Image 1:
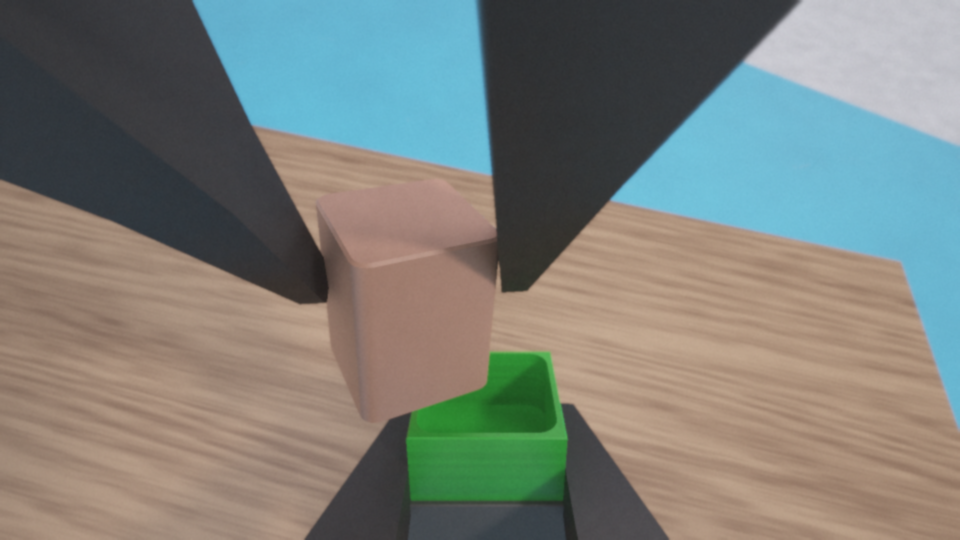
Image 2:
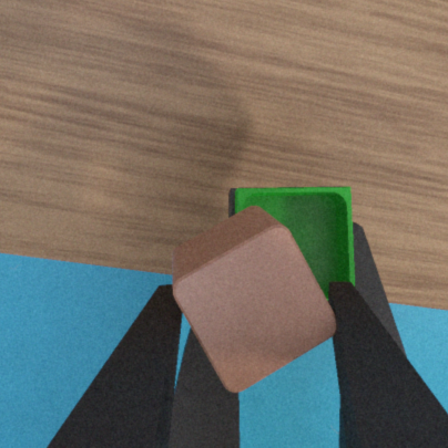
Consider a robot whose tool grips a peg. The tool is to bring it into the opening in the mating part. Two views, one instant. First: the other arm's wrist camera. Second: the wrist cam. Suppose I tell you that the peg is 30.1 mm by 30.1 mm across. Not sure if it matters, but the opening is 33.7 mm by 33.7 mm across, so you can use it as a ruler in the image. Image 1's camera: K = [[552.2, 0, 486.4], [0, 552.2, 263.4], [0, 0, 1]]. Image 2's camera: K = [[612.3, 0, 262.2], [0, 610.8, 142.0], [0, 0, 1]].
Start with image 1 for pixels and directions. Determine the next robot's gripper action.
Tilt the peg's rear end 3° left and 9° to the far side, pivoting on its leading end. Turn it 28° clockwise, as seen from its rear end. Move the peg 19.7 mm right and 5.1 mm to the far side. Then slide it straight in.
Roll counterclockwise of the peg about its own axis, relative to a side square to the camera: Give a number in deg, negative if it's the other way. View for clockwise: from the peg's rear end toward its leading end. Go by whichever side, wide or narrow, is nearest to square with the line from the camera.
21
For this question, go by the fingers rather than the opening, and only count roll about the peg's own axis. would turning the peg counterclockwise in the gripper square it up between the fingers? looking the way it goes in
no
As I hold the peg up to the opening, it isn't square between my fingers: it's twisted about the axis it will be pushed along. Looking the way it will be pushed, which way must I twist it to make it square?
Clockwise
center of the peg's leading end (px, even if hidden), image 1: [406, 363]
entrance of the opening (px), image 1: [486, 389]
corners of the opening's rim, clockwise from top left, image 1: [428, 353], [545, 353], [559, 433], [414, 433]
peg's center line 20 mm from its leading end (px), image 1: [406, 295]
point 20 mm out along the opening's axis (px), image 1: [486, 321]
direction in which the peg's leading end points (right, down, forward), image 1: [-0.07, 0.84, 0.54]
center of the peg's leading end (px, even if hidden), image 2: [237, 270]
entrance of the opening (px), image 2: [296, 245]
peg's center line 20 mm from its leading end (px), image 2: [246, 287]
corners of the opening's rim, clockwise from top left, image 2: [242, 192], [346, 191], [350, 298], [243, 301]
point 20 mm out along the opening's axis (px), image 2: [305, 246]
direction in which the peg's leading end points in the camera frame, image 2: [-0.15, -0.01, 0.99]
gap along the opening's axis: 12.4 mm
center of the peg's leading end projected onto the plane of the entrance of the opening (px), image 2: [236, 268]
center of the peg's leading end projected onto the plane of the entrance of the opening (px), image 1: [409, 405]
